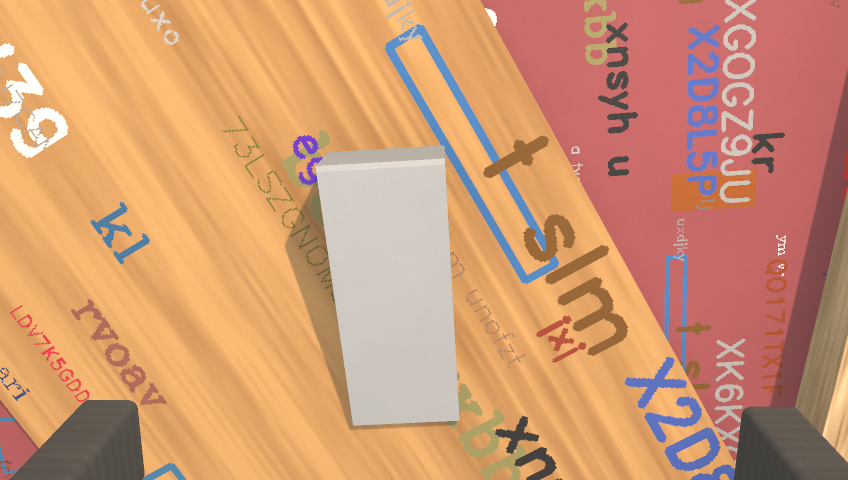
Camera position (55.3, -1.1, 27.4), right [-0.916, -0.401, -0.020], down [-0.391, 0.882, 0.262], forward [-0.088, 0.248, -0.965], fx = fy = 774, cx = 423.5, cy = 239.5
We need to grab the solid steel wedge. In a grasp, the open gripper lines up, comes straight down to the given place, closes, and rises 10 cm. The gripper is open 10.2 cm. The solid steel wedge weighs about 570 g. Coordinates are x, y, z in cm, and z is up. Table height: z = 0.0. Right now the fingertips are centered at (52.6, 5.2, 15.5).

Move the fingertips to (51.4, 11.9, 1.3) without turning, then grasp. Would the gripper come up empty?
Yes.
